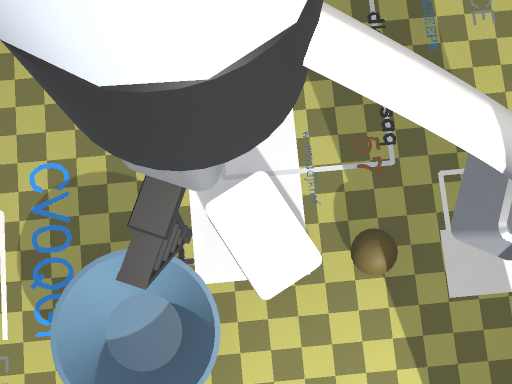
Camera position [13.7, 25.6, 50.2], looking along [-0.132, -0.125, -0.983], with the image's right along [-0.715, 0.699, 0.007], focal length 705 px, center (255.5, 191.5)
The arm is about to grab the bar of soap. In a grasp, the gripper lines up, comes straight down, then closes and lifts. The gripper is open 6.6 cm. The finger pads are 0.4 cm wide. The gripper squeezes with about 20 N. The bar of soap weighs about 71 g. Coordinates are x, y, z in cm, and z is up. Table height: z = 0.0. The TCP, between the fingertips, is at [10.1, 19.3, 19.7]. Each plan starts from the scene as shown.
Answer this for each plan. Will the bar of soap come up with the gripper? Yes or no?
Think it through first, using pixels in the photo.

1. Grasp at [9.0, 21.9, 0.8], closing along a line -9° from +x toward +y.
Open fingertips: [224, 264] and [300, 210]
Their height above the table: 0.8 cm
Way in: clear.
The fingers overlap it by 1.5 cm from their tips.
Width at the pads: 5.0 cm
Once gripped, the pads press on it head-on.
Weight: about 71 g
Center of mass: [263, 236], 0.1 cm horizontally from the middle of where it's gripped
The pads can hold that.
Answer: Yes

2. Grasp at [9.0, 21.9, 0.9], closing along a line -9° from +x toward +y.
Open fingertips: [223, 263] and [300, 209]
Their height above the table: 0.9 cm
Way in: clear.
The fingers overlap it by 1.4 cm from their tips.
Width at the pads: 5.0 cm
Once gripped, the pads press on it head-on.
Weight: about 71 g
Center of mass: [263, 236], 0.1 cm horizontally from the middle of where it's gripped
The pads can hold that.
Answer: Yes
